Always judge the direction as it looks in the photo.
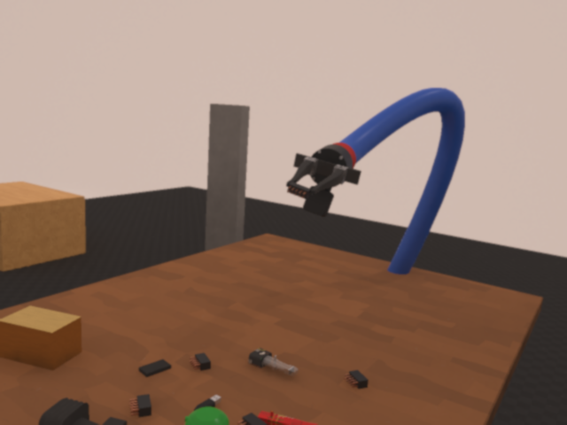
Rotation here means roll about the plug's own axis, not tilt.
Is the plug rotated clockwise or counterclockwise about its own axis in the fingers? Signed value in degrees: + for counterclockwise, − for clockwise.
-5
